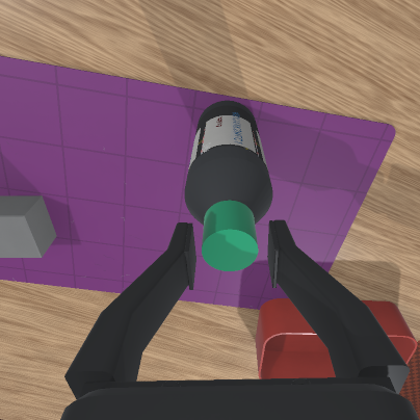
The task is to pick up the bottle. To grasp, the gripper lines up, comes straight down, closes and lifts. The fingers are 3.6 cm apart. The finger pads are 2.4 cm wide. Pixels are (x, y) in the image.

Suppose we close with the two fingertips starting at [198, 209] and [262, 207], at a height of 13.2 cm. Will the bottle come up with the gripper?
Yes.
